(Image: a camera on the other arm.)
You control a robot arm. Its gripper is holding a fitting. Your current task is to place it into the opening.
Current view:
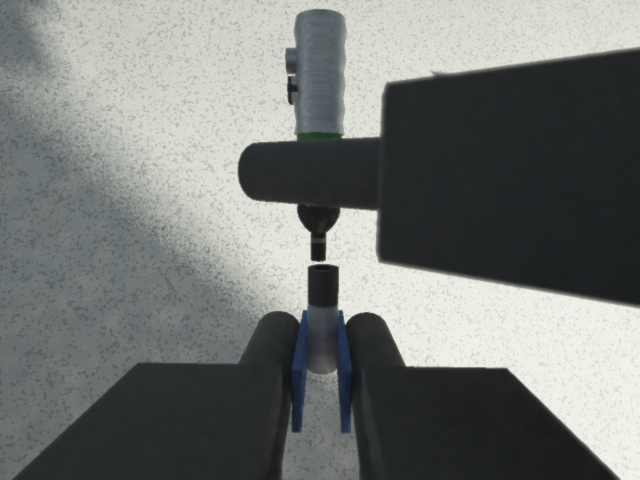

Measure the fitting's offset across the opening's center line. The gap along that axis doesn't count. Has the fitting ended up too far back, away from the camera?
Yes
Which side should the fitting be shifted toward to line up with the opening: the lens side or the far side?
the lens side
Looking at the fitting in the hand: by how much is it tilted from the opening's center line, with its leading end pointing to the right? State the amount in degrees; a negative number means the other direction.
0
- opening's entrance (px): x=323, y=267
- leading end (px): x=318, y=260
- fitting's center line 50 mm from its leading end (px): x=320, y=27
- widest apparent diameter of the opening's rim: 18 px
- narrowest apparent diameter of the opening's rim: 5 px
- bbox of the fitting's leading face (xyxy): [310, 258, 326, 261]
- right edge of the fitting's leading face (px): x=326, y=260
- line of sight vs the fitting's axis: 77°
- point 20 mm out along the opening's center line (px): x=324, y=174
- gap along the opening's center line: 0.0 cm
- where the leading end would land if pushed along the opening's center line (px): x=318, y=260
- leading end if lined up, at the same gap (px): x=323, y=267
